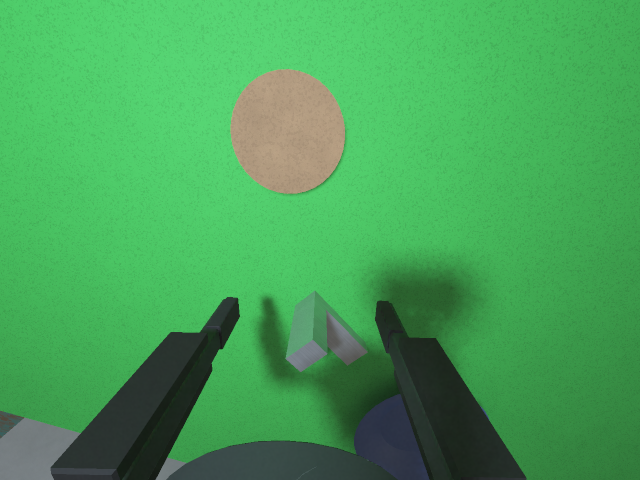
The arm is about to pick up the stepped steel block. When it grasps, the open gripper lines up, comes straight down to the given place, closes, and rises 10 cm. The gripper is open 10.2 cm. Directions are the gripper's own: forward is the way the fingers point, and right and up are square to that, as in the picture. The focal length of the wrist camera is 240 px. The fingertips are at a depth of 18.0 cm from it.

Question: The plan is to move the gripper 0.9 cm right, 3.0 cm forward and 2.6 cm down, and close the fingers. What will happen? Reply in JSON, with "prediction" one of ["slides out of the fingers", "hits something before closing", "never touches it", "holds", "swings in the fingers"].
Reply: {"prediction": "slides out of the fingers"}

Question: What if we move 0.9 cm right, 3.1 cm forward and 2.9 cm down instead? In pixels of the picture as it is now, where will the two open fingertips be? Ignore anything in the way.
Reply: (262, 315) and (375, 318)

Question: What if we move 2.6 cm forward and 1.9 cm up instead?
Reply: (247, 270) and (371, 273)

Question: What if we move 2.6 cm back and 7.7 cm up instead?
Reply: (212, 212) and (399, 216)

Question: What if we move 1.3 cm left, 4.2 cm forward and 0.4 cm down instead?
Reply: (240, 284) and (351, 286)

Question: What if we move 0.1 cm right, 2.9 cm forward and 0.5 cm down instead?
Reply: (251, 293) and (368, 296)

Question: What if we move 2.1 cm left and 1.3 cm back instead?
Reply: (202, 317) and (348, 321)

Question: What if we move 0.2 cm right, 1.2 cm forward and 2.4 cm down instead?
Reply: (249, 324) and (372, 327)

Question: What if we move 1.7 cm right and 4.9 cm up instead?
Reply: (258, 246) and (407, 250)
